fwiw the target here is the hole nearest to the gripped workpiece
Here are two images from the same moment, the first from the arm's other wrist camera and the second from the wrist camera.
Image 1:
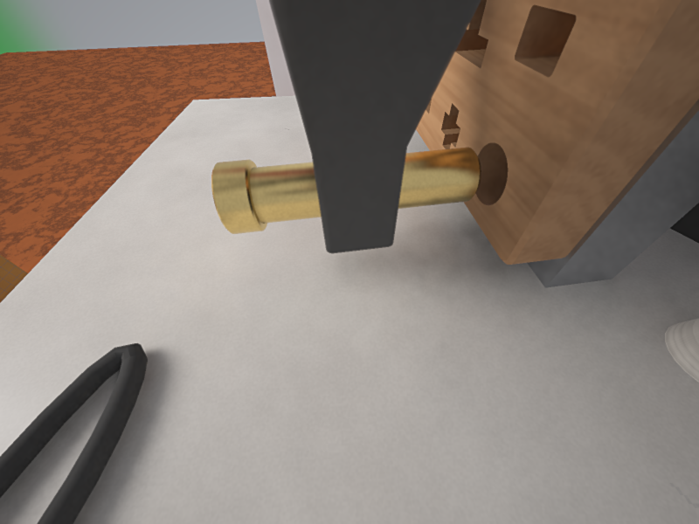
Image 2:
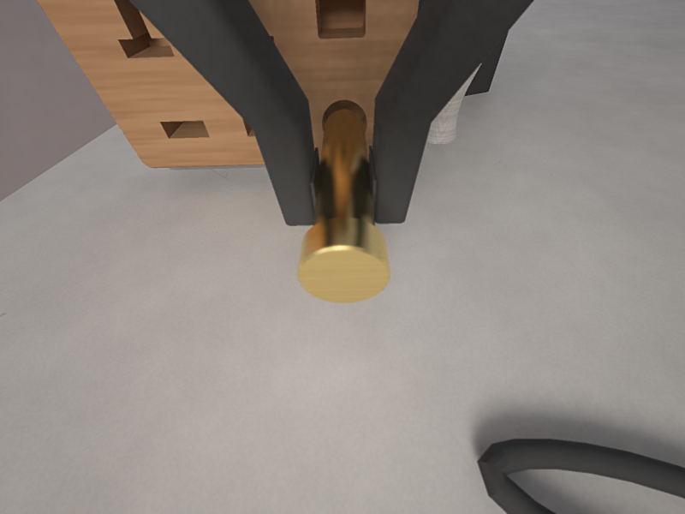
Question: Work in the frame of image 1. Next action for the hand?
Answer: It's lined up and straight, so push it straight in.
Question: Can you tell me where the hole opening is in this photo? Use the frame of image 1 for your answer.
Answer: [488, 175]
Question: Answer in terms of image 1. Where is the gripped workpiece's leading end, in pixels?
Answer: [469, 174]
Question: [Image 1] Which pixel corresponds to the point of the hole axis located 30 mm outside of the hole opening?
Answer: [395, 184]
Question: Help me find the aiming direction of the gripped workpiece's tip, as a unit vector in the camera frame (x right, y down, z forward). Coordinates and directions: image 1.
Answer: [0.99, -0.12, 0.06]
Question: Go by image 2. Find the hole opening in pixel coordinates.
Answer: [344, 124]
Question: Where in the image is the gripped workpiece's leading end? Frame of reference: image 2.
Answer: [344, 129]
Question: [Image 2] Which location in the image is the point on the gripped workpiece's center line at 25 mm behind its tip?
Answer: [344, 162]
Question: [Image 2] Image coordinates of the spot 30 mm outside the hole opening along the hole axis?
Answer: [344, 162]
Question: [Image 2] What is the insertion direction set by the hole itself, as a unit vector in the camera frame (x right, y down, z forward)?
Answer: [0.00, -0.76, 0.65]
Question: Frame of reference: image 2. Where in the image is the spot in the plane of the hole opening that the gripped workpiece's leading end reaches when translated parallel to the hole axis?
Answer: [344, 122]
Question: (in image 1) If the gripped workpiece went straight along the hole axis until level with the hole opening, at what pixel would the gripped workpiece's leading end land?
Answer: [489, 172]
